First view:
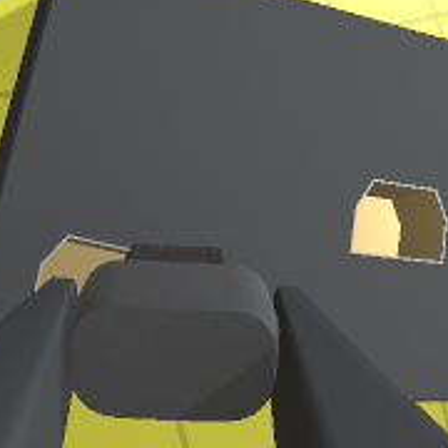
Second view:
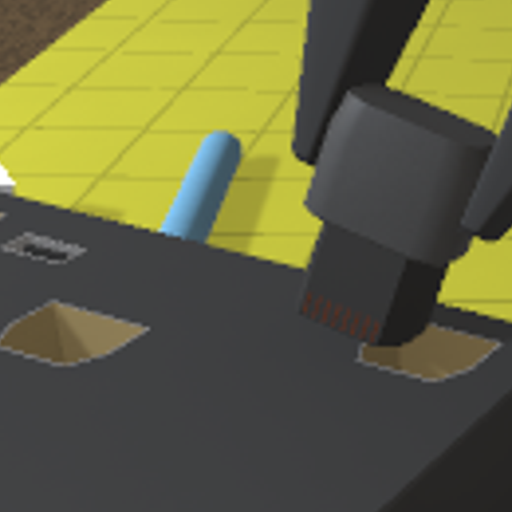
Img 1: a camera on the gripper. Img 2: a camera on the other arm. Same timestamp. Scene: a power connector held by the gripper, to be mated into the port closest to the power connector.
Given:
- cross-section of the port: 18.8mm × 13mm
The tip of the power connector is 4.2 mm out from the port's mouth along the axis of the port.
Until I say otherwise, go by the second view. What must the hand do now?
Swing the power connector's back end 22° left and 5° to the near side, pivoting on its tip. Turn it 11° clockwise, as seen from its back end. Shift the power connector 9.4 mm right and 4.1 mm to the near side. Then slide it straight in.
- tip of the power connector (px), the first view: [175, 283]
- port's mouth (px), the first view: [102, 287]
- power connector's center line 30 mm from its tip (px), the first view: [173, 354]
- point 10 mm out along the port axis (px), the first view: [117, 290]
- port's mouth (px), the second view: [422, 349]
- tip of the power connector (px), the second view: [354, 319]
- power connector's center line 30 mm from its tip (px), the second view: [417, 139]
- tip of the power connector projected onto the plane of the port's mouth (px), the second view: [357, 343]
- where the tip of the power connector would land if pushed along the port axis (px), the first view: [167, 282]

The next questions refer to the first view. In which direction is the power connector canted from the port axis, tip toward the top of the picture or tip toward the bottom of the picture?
up
